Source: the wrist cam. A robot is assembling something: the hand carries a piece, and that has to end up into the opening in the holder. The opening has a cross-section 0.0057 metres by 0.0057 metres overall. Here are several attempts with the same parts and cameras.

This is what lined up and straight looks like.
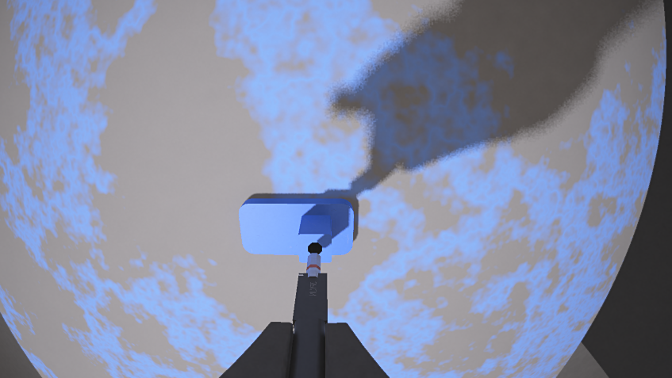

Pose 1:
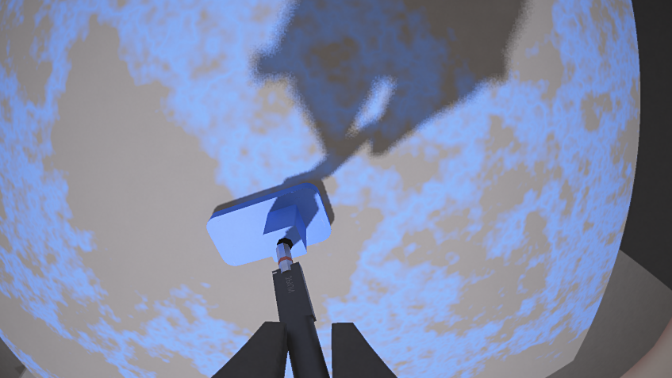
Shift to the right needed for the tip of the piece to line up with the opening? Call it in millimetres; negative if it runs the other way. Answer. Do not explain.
0.7
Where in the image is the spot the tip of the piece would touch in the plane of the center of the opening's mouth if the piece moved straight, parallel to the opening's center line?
(282, 246)
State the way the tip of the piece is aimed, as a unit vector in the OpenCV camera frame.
[-0.24, -0.42, 0.88]

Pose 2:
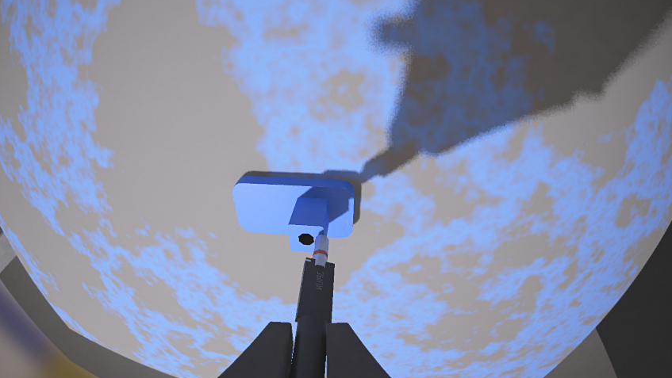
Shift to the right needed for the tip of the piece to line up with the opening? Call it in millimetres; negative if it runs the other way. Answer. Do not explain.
-5.8
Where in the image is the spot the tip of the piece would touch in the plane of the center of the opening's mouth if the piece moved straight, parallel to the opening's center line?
(322, 237)
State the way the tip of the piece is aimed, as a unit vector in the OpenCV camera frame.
[0.05, -0.50, 0.86]

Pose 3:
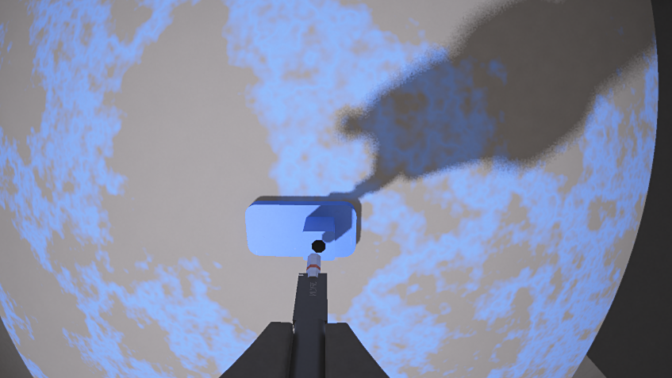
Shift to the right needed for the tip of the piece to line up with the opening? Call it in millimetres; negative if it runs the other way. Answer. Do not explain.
1.2
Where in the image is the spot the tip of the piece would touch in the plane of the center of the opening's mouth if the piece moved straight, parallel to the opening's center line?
(315, 246)
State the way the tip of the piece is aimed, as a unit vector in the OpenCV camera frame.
[-0.01, -0.31, 0.95]

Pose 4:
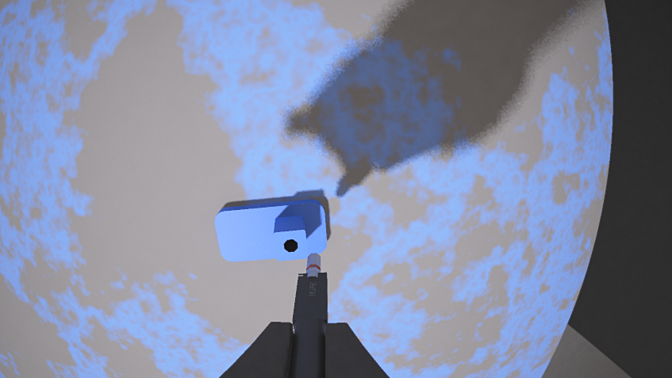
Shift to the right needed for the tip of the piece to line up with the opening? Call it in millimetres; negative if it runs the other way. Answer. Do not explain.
-8.8
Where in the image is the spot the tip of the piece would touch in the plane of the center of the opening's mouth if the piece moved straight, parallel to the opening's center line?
(311, 245)
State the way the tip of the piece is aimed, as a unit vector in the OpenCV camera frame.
[-0.01, -0.31, 0.95]

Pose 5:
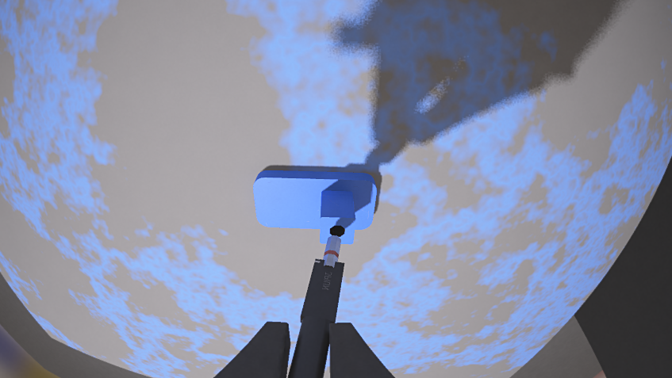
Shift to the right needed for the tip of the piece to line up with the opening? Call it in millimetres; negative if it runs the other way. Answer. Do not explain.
1.2
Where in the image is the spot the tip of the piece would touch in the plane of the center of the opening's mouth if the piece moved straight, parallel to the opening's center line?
(334, 229)
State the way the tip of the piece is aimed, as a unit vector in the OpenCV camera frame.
[0.14, -0.50, 0.85]

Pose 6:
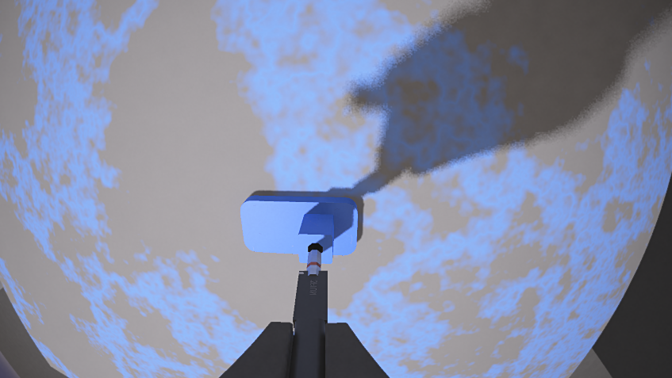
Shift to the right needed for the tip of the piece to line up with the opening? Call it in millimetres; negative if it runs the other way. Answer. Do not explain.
-0.2
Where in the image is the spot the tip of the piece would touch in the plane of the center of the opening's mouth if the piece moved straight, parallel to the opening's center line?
(315, 249)
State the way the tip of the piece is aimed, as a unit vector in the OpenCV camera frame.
[0.00, -0.34, 0.94]

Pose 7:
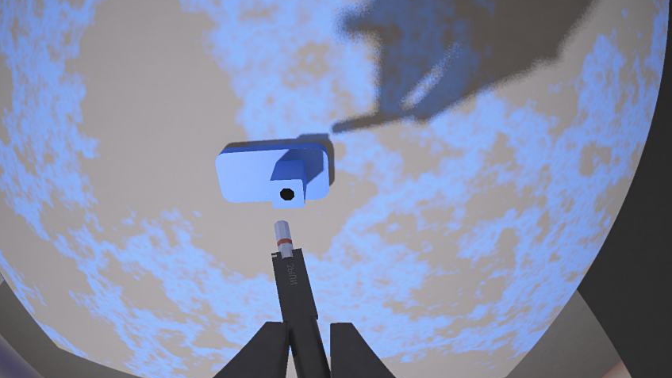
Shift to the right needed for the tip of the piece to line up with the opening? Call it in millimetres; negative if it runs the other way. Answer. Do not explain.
0.0
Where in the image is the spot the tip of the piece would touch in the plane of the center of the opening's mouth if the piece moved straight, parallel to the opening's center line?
(287, 194)
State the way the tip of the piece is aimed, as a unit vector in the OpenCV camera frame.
[-0.25, -0.66, 0.71]
